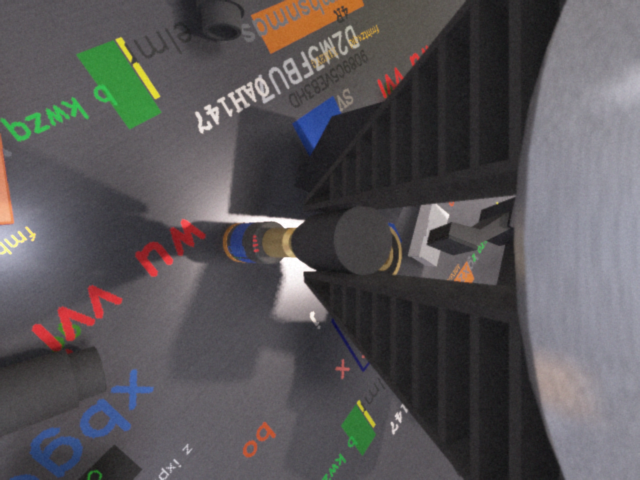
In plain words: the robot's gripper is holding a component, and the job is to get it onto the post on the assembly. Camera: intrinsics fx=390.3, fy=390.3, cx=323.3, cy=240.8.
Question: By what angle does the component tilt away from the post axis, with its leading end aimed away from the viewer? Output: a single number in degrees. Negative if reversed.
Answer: 13

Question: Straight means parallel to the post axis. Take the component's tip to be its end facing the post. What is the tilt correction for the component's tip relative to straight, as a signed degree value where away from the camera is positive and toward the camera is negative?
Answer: -13°

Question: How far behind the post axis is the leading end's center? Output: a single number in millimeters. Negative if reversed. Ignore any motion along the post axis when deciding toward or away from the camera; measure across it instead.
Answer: 0

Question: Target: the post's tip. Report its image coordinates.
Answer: (298, 242)

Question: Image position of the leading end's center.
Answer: (311, 242)

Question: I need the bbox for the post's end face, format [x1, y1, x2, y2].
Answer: [288, 231, 307, 254]

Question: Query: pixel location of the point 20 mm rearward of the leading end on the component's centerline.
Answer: (339, 241)

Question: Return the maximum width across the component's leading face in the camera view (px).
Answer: 45

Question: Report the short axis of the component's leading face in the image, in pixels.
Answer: 40

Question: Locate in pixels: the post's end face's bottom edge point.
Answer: (297, 254)

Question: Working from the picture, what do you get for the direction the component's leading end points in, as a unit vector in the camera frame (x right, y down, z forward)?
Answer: [-0.46, 0.02, 0.89]

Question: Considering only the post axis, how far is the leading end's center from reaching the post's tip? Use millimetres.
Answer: 8 mm

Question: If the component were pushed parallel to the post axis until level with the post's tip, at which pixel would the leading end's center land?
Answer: (298, 242)

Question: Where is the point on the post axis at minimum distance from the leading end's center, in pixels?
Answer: (310, 242)
